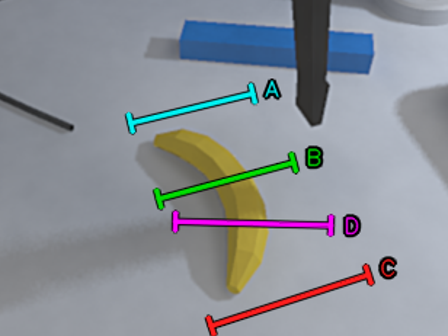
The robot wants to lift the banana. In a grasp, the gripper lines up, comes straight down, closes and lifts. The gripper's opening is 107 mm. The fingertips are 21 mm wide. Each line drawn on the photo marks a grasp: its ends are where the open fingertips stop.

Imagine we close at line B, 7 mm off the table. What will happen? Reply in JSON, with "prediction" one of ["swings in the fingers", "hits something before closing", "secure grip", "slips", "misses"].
{"prediction": "secure grip"}
